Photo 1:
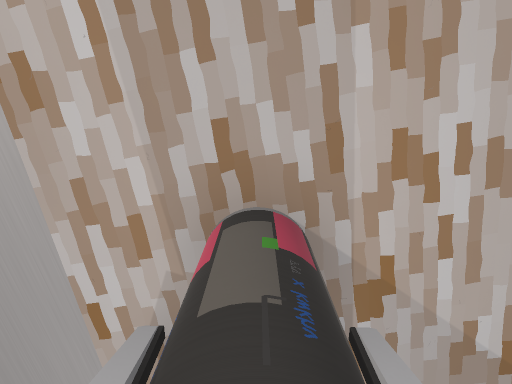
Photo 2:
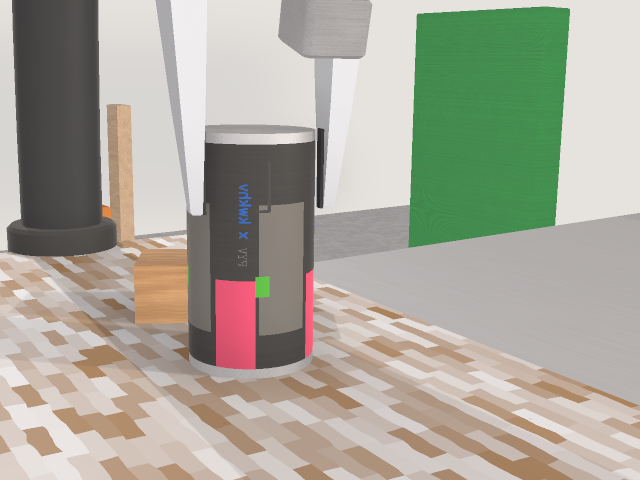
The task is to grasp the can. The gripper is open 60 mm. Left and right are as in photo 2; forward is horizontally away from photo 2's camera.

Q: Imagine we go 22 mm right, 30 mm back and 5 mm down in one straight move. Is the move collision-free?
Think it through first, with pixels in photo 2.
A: Path of the gripper's tip: (263, 211) to (305, 233)
Height above the table: 82 mm to 77 mm
Nothing is in the way.
Answer: Yes.
